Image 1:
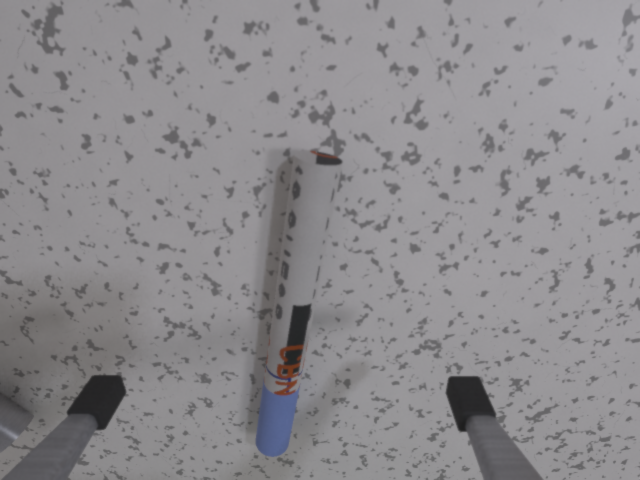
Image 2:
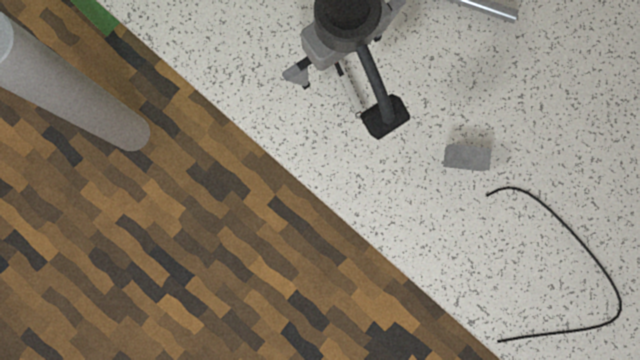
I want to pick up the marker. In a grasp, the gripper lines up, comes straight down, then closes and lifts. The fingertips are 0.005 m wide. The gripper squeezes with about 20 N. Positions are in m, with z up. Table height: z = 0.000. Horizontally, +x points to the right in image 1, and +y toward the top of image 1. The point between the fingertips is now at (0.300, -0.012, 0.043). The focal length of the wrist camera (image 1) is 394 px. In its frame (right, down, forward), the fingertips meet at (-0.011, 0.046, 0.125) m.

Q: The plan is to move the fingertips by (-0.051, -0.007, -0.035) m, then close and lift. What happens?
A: A finger hits the marker on the way in.

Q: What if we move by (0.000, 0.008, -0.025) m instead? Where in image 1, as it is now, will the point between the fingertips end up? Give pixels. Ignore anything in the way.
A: (289, 314)

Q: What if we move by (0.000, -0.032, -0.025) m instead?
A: (293, 393)

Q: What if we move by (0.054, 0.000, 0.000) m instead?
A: (454, 386)

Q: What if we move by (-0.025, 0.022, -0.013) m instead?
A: (207, 302)
